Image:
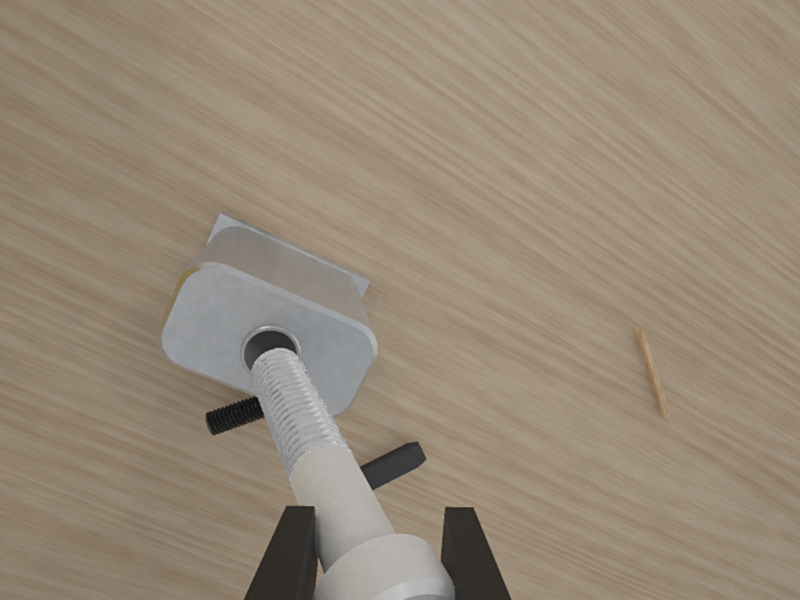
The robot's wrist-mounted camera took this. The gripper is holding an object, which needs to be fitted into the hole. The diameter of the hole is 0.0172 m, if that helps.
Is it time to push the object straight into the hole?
No. Swing the object's back end 15.0° to the left and 4.6° toward the viewer, pivoting on its leading end. Shift the object 2.4 mm to the left and 0.7 mm away from the viewer. Then guide it straight in.
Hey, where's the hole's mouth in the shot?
(270, 354)
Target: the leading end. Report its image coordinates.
(276, 370)
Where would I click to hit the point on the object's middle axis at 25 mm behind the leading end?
(296, 414)
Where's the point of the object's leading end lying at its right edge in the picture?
(299, 369)
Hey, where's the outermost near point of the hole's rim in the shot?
(273, 330)
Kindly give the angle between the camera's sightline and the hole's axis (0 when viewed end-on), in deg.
21.4
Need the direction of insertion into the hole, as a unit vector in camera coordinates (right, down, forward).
[-0.16, -0.27, 0.95]
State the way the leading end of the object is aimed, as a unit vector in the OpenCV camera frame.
[-0.39, -0.37, 0.84]
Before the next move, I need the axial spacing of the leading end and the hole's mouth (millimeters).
14.4
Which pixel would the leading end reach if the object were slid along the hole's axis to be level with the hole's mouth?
(278, 353)
